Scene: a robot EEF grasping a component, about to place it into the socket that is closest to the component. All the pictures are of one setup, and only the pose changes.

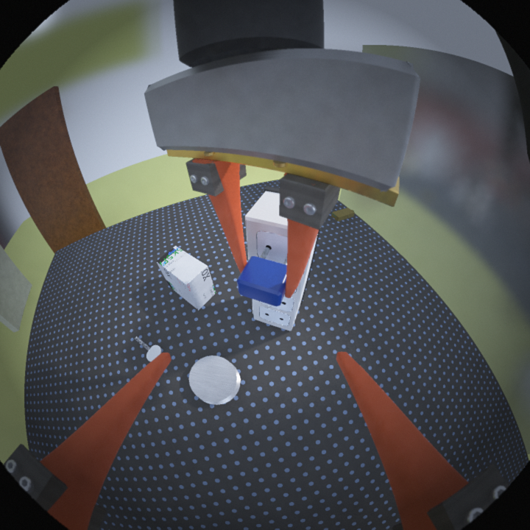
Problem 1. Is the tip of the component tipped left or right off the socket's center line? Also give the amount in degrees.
0°
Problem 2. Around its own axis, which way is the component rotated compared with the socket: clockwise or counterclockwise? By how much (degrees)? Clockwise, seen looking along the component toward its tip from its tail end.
0°
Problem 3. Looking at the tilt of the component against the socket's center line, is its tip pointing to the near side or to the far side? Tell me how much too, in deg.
0°
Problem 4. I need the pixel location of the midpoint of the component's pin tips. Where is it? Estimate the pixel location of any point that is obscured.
x=278, y=251

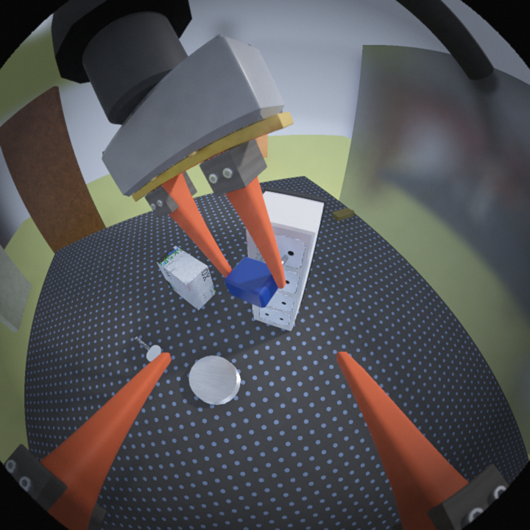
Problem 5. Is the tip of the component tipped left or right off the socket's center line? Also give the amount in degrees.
Right, 9°
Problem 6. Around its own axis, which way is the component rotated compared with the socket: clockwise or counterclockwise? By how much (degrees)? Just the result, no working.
Counterclockwise, 10°
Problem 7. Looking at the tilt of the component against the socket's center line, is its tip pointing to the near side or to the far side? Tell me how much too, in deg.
Near side, 6°
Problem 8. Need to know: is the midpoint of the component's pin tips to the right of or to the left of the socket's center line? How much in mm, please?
Left, 1.8 mm
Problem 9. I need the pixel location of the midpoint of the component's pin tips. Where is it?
x=275, y=253

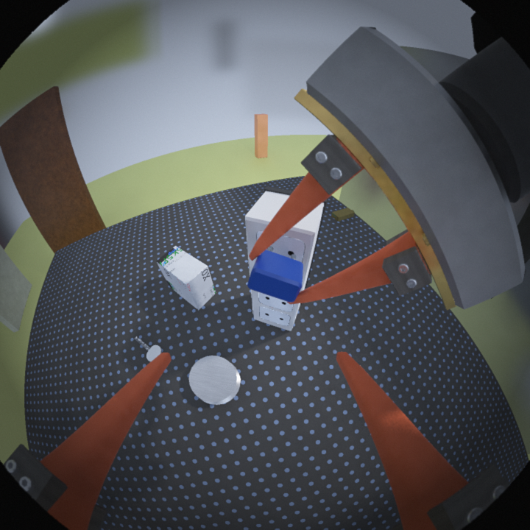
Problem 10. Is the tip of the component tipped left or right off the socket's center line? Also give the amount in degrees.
Left, 5°
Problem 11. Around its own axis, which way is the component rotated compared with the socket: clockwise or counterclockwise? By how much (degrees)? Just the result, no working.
Clockwise, 12°
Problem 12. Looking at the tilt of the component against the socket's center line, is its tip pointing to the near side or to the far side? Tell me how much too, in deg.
Far side, 16°
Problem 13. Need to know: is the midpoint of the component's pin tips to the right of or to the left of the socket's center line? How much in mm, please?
Right, 2.6 mm
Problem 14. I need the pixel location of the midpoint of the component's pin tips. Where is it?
x=282, y=252

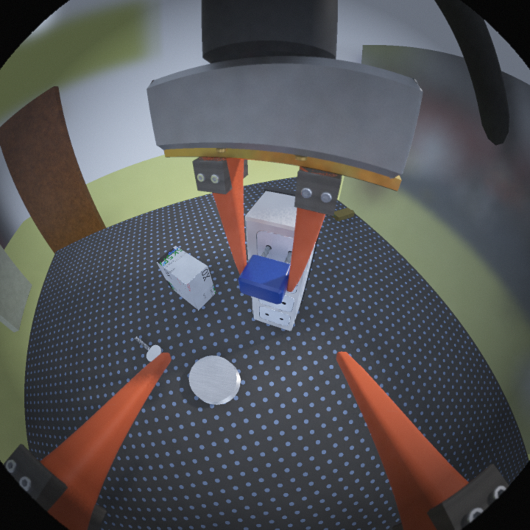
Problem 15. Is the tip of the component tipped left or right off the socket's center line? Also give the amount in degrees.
0°
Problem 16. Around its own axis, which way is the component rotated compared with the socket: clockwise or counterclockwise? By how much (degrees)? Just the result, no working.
0°
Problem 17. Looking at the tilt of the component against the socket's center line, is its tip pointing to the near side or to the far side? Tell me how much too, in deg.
0°
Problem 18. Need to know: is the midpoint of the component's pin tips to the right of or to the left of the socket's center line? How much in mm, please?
0.0 mm
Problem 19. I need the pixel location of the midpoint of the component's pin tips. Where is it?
x=279, y=250
